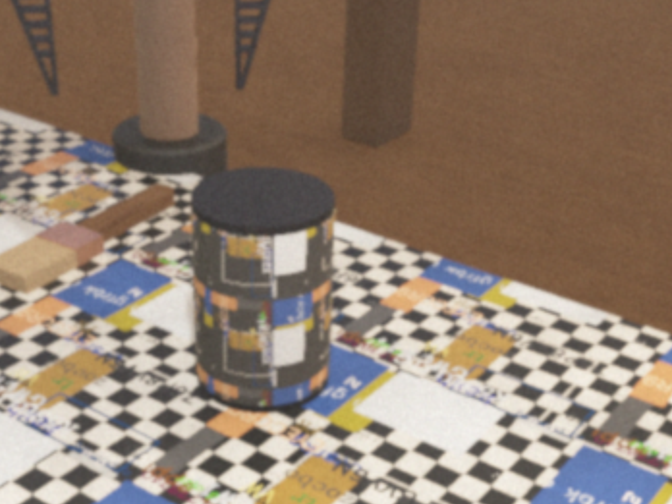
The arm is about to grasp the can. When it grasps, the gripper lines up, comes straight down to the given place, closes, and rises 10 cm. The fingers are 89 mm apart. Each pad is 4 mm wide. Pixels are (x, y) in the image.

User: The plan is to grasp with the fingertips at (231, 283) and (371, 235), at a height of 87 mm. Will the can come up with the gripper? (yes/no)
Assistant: no
